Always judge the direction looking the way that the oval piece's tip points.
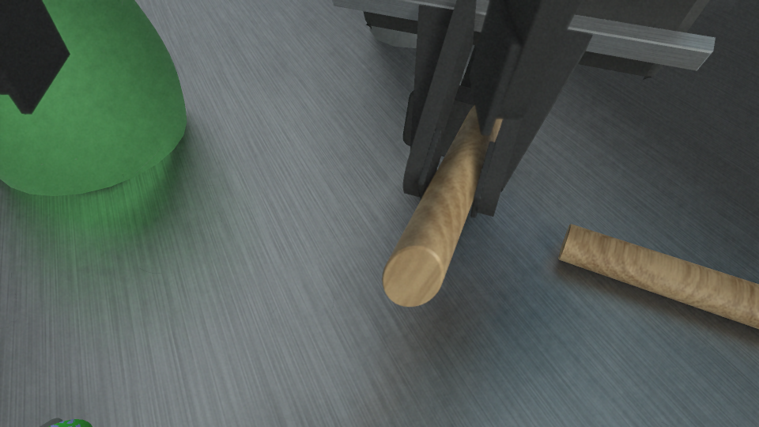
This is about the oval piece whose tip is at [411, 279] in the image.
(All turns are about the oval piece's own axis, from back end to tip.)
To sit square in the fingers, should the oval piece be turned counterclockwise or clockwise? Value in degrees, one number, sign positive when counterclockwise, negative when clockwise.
-17

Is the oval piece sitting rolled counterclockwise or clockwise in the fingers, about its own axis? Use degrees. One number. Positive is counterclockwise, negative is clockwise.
17

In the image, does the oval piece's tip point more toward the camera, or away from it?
Toward
